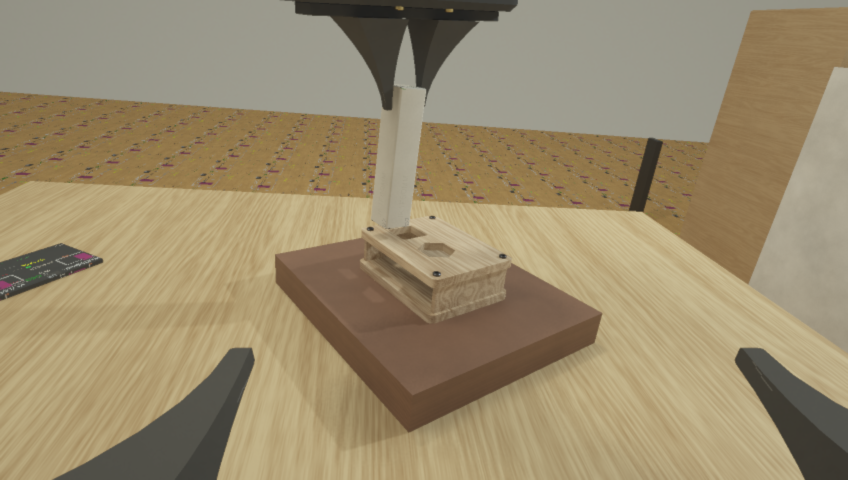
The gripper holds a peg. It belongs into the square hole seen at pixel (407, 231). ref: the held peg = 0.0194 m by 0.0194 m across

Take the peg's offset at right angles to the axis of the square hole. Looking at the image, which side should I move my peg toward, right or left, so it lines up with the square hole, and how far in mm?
Right, 12.7 mm
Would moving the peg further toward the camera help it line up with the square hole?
No
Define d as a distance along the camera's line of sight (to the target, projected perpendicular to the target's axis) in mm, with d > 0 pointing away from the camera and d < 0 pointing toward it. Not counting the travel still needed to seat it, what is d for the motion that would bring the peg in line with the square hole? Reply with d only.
9.2
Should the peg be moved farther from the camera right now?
Yes
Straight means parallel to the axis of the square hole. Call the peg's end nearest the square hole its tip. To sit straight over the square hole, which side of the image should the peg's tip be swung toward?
Right
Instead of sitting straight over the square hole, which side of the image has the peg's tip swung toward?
Left
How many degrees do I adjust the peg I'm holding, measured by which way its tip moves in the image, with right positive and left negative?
2°
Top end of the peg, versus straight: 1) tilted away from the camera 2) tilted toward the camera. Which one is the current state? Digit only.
1
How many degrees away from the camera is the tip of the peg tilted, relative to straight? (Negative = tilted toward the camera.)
-2°
